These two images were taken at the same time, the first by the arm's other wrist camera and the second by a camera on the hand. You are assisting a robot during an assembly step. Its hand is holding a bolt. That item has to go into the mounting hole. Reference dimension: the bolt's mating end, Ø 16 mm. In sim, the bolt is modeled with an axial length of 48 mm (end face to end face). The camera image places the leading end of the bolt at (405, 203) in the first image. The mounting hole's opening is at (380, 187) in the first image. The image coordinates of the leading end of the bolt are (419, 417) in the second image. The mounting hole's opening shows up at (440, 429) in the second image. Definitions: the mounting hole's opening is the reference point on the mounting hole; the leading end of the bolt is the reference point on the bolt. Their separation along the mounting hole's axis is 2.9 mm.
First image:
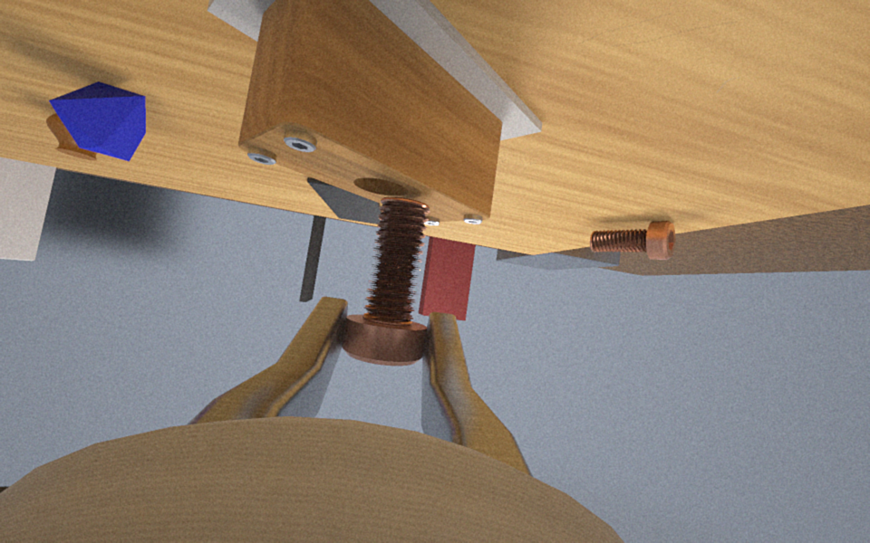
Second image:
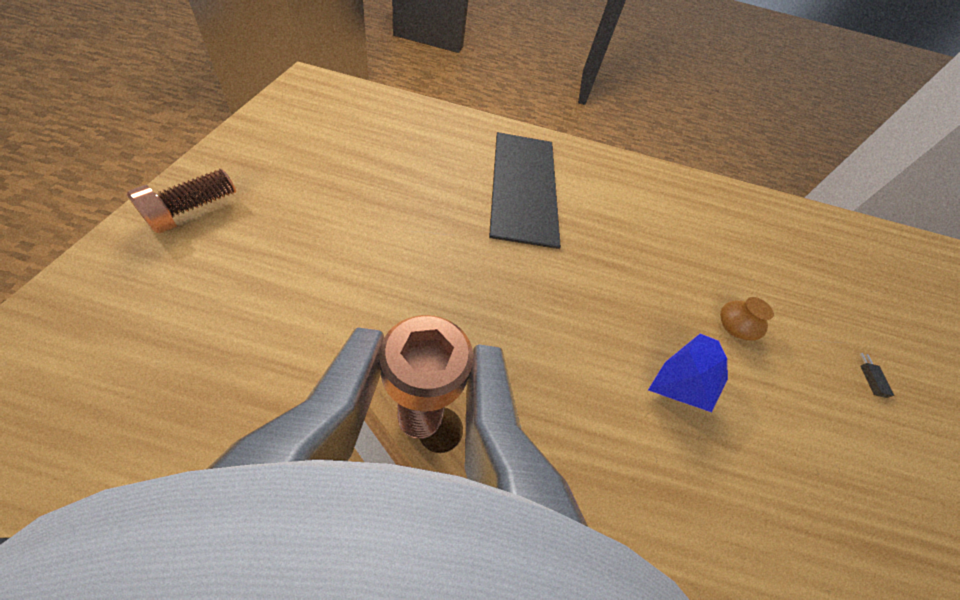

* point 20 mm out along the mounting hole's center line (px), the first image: (370, 252)
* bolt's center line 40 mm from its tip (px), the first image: (385, 331)
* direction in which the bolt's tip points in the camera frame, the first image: [0.15, -0.99, 0.03]
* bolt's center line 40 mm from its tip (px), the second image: (426, 364)
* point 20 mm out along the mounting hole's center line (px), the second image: (445, 410)
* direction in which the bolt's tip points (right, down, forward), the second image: [-0.15, 0.61, 0.78]
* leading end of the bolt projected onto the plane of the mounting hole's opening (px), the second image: (419, 419)
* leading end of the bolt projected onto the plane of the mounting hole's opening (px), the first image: (407, 194)
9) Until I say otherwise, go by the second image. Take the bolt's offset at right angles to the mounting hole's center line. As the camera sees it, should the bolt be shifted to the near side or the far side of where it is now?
the near side
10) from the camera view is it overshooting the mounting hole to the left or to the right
to the left
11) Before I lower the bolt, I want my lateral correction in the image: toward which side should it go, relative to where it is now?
The right.
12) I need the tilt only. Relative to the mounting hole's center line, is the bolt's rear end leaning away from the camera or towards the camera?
away
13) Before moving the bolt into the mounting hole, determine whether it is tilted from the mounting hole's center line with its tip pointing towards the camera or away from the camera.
towards
